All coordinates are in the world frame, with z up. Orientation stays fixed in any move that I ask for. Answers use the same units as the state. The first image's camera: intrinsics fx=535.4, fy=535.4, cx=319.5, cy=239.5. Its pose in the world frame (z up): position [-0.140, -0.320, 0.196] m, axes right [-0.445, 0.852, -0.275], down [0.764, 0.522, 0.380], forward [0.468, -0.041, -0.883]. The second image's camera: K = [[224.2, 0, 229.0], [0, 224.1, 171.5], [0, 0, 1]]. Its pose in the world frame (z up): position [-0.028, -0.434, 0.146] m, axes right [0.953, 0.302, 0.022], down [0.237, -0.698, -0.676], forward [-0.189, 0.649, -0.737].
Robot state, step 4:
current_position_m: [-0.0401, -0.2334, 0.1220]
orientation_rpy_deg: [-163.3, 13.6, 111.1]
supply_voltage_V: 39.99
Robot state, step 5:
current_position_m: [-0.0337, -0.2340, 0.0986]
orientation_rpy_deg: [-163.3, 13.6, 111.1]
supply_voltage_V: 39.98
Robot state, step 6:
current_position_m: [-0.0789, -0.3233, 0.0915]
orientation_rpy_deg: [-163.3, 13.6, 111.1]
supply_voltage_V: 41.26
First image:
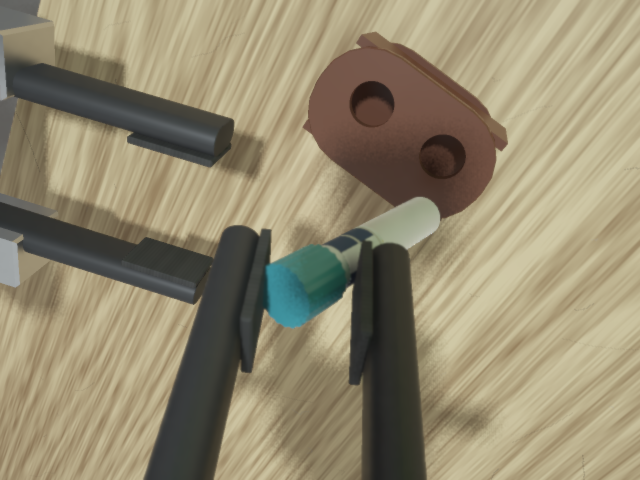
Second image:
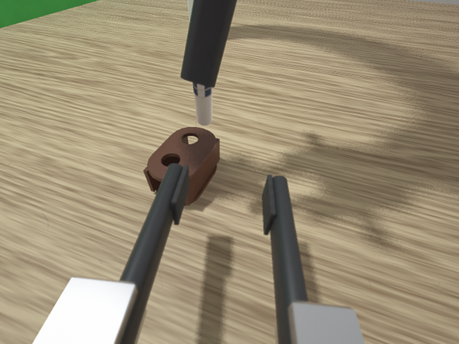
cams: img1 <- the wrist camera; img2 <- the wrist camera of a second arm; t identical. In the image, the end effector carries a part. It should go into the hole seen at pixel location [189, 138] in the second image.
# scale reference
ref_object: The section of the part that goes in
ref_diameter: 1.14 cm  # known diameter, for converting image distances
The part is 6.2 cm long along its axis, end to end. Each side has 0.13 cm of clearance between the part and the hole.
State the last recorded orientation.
[-163.3, 13.6, 111.1]

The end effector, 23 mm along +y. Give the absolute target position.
[-0.0789, -0.3003, 0.0915]
